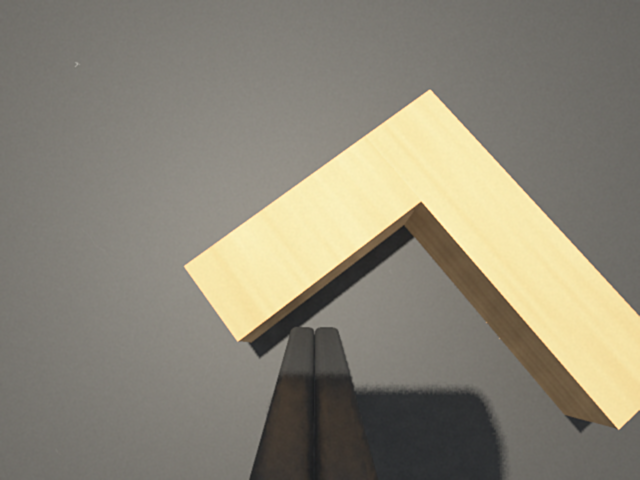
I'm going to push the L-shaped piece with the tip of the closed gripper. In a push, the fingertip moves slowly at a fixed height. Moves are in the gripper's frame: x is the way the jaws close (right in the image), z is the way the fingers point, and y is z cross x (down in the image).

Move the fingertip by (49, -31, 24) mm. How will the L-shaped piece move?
It slides along with almost no turn.

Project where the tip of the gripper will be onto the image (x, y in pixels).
(471, 209)

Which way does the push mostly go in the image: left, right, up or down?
right
